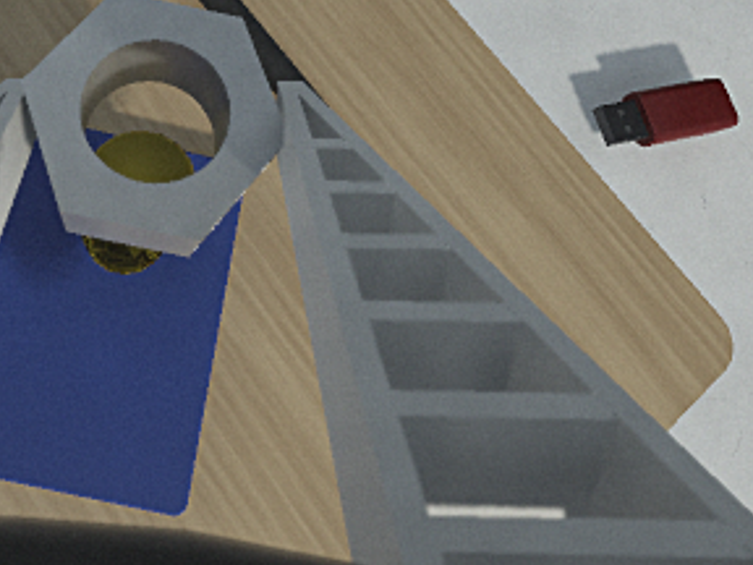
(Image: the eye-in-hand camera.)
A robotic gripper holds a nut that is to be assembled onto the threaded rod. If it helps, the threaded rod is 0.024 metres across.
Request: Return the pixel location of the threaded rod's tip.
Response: (141, 184)

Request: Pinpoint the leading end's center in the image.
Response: (149, 143)

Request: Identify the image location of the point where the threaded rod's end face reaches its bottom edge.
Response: (140, 238)

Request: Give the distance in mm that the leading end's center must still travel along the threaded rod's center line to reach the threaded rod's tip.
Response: Hard to tell when looking along the axis: about 7 to 24 mm. A look from the side would help.

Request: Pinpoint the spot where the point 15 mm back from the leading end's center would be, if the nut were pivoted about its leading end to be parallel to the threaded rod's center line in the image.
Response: (157, 118)

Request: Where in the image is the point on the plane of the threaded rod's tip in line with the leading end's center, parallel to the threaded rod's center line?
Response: (143, 162)

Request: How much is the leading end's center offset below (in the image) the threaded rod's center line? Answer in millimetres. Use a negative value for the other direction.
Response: -4.5

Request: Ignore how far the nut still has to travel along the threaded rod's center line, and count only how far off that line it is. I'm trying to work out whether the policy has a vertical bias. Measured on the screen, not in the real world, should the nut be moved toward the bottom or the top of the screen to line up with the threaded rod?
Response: Bottom

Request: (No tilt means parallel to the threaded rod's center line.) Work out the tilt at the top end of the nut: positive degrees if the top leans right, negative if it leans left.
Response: -2°

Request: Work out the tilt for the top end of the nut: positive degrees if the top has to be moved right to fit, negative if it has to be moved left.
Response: +2°
